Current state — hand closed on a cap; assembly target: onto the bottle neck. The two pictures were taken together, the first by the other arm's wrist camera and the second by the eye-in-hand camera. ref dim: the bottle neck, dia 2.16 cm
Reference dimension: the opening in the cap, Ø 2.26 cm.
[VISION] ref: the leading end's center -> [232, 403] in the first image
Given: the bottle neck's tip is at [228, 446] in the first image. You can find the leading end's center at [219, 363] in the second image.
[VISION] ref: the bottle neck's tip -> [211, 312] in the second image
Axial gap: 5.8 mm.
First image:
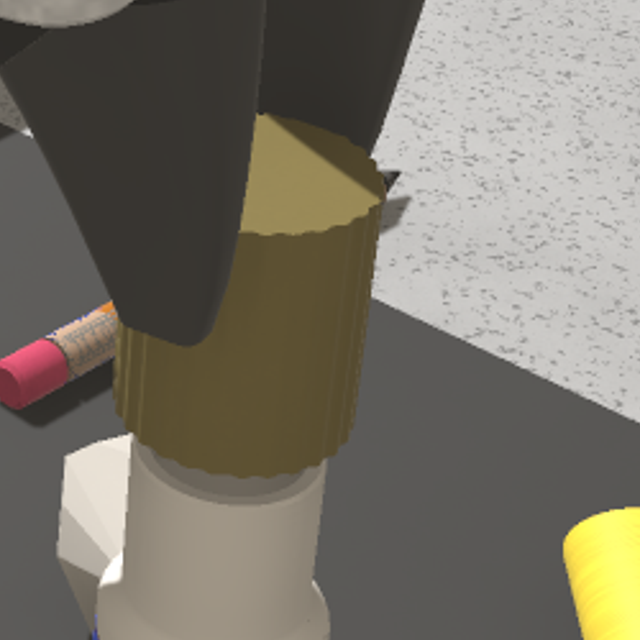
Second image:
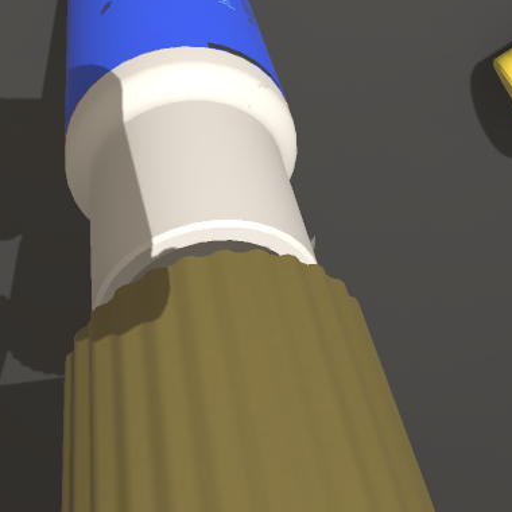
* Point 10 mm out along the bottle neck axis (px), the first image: [235, 372]
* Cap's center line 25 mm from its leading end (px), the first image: [251, 207]
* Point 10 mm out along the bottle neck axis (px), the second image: [227, 405]
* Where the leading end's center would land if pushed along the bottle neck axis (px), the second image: [210, 312]
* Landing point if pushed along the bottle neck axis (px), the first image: [228, 446]
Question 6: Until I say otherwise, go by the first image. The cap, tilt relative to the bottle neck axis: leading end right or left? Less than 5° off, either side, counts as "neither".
neither
